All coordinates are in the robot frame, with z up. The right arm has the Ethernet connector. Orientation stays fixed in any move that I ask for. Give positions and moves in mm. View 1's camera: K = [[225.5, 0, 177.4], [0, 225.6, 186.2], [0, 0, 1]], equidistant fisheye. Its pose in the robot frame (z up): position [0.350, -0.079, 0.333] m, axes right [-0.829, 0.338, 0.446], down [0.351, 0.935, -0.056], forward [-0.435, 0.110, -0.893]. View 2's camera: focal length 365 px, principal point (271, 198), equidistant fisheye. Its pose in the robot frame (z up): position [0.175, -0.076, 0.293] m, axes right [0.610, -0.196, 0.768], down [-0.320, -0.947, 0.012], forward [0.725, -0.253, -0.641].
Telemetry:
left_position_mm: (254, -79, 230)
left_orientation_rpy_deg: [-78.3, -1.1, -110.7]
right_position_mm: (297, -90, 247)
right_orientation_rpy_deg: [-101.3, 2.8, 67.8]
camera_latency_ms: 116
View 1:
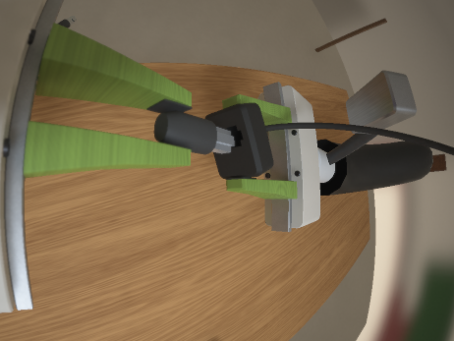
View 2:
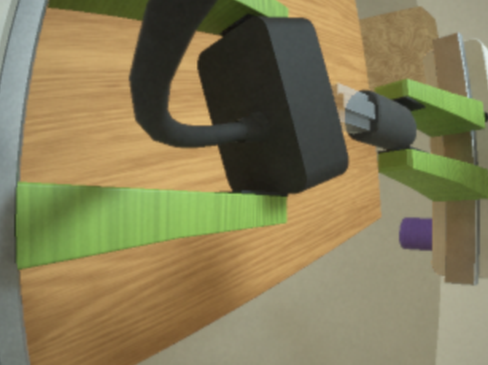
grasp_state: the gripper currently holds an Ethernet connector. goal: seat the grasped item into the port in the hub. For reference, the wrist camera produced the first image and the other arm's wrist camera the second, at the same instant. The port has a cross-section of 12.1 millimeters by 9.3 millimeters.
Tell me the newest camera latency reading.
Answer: 116 ms
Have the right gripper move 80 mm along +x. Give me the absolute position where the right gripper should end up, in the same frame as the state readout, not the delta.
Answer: (377, -90, 247)
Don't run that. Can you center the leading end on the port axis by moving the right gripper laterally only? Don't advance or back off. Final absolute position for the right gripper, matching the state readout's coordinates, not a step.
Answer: (297, -92, 247)
